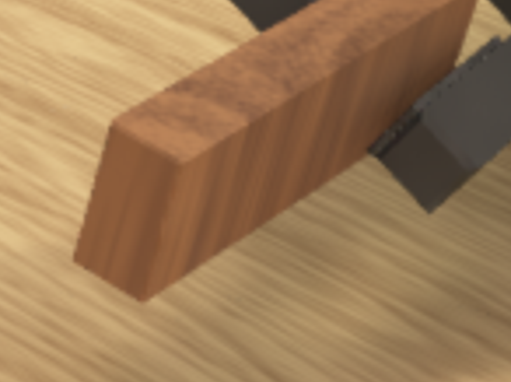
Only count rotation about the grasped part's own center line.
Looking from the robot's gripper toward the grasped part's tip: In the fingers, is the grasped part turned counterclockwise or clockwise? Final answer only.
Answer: clockwise
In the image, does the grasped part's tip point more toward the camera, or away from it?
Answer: toward
